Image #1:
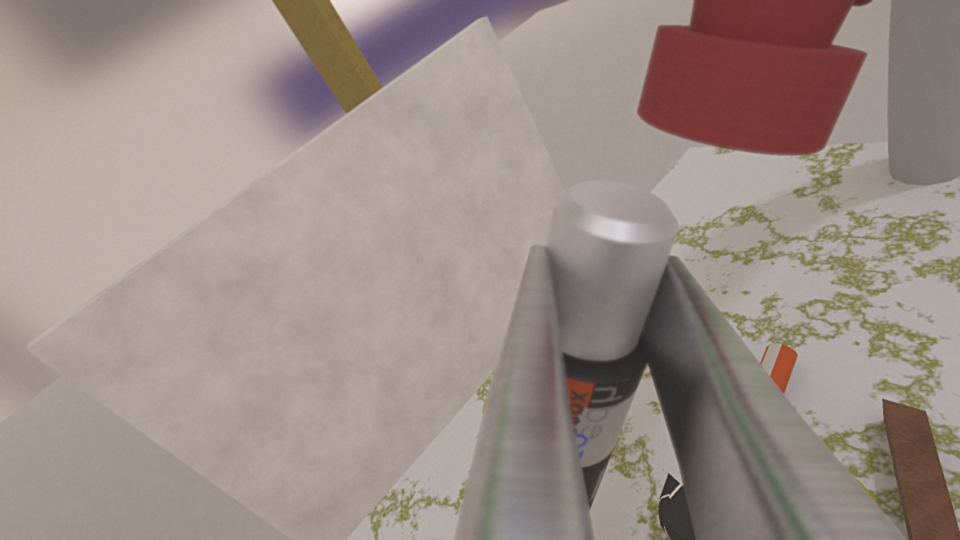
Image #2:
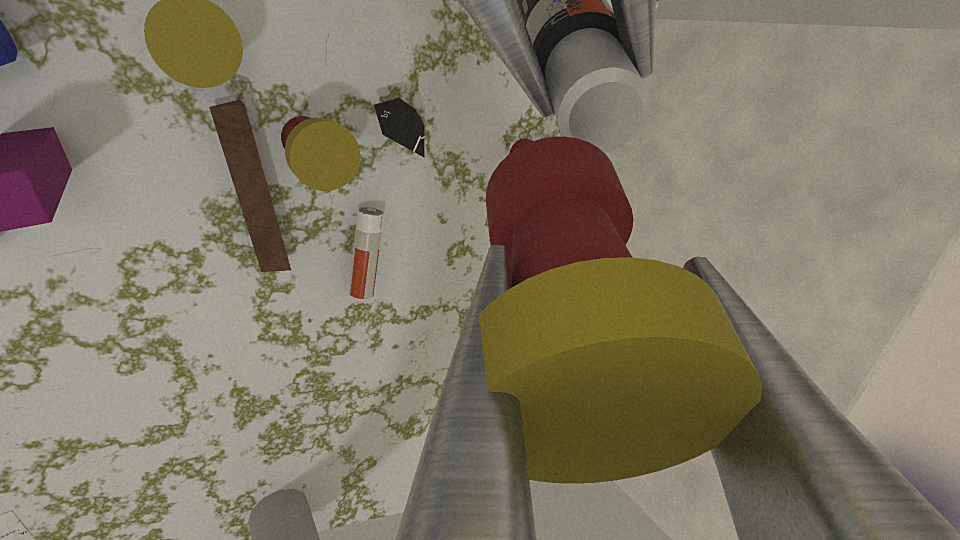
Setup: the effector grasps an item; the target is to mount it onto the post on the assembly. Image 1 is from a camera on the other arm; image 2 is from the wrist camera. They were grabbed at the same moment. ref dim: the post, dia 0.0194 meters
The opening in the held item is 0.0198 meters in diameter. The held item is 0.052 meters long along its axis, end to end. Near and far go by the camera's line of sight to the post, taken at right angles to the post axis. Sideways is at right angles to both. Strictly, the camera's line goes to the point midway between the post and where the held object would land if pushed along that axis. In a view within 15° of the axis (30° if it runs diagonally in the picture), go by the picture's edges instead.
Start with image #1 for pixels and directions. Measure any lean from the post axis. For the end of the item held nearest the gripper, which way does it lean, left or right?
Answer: left
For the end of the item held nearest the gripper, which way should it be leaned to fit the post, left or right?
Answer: right
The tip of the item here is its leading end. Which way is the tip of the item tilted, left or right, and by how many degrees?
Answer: Right, 2 degrees
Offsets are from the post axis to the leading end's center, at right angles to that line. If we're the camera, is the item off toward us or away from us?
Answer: away from us
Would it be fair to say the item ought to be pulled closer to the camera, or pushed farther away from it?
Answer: pulled
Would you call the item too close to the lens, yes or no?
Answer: No
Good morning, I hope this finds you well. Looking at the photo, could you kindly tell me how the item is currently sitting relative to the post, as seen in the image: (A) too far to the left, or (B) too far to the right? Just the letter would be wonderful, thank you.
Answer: B
